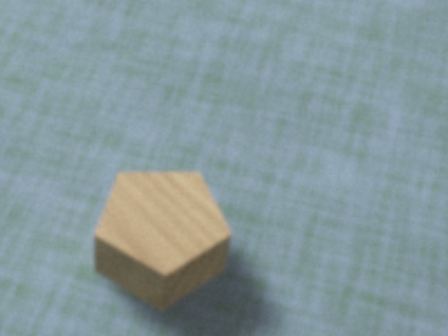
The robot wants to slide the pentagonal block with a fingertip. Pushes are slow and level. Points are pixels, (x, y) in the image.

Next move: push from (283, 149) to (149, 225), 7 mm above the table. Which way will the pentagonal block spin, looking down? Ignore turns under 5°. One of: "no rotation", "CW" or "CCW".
CCW
